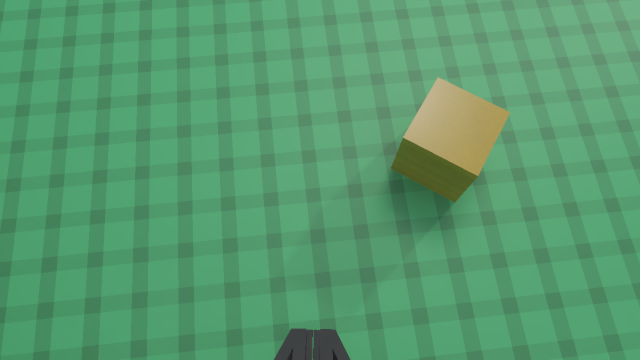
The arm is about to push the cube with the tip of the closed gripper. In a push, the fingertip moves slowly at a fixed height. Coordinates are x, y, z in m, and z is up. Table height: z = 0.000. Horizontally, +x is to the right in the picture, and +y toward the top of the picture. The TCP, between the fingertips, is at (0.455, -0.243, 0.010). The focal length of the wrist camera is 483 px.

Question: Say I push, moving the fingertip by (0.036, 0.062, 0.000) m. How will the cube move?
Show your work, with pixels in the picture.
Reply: The push goes from (313, 341) to (429, 130).
In the picture, it goes mostly up.
The center of mass is at (446, 142).
The push's line passes left of the center of mass.
Pushing up, left of the center of mass, turns it clockwise.
Answer: It slides, and turns clockwise by about 25° (seen from above).
